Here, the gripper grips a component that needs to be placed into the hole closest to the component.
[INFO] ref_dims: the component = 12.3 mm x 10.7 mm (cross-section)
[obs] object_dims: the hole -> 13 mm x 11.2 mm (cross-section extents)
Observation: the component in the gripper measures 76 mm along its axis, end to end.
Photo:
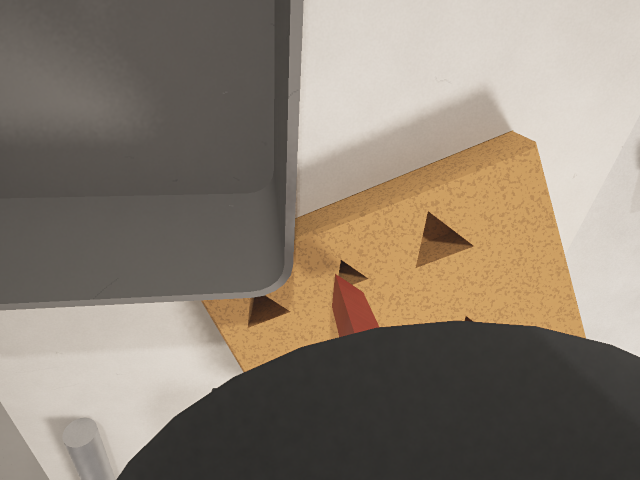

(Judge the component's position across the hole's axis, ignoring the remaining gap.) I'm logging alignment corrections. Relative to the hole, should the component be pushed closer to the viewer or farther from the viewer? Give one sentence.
It should be pushed closer to the viewer.

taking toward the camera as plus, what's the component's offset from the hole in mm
-2 mm

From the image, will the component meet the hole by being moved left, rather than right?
No

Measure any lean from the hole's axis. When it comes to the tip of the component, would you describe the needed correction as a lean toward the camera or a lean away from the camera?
Toward

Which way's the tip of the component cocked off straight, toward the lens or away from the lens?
Away

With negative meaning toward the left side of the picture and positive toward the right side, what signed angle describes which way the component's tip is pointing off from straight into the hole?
-5°

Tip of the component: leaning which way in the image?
Left
